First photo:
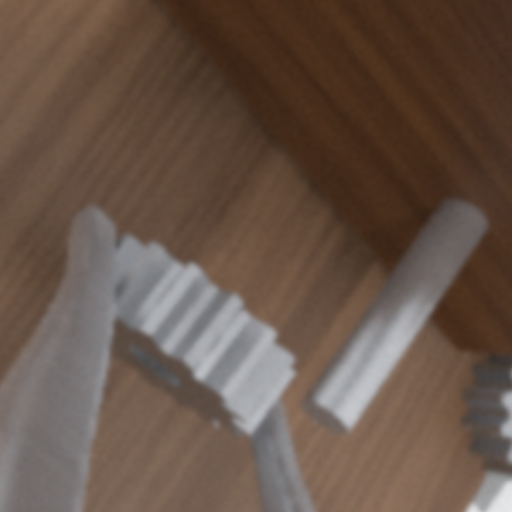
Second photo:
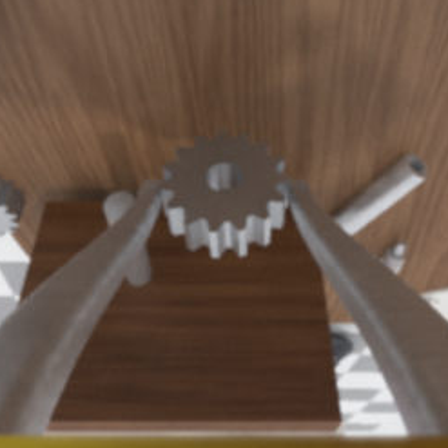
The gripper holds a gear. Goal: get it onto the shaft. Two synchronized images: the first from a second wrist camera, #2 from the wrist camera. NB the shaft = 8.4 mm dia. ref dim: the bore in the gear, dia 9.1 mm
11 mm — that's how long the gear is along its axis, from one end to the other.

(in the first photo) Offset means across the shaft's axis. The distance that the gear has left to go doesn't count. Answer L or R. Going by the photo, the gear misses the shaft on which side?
L
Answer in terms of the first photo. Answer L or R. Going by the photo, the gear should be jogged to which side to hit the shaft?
R
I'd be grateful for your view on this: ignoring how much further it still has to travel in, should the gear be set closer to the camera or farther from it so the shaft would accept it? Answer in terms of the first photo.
farther
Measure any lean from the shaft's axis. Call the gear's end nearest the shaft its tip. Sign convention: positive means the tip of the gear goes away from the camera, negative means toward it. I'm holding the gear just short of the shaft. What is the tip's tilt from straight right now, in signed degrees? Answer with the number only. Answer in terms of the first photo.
-5
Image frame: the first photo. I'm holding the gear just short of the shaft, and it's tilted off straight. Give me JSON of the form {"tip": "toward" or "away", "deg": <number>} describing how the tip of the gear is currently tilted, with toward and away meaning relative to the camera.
{"tip": "toward", "deg": 5}
